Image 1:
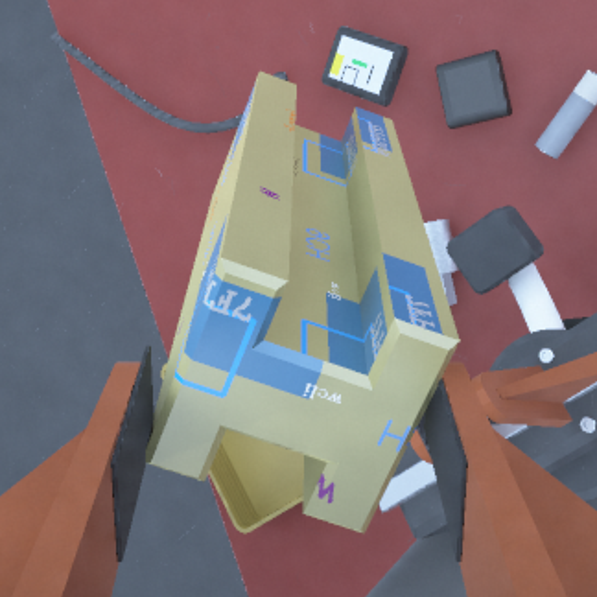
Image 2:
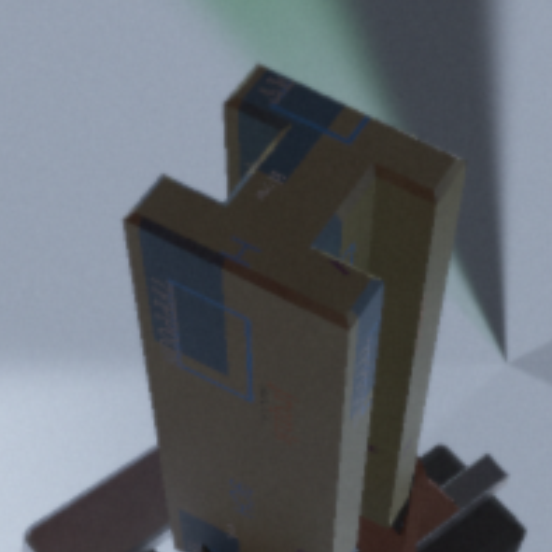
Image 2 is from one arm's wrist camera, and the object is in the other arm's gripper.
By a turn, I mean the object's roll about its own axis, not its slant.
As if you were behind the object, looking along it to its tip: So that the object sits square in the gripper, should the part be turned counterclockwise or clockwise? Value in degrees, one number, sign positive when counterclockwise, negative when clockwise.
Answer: +21
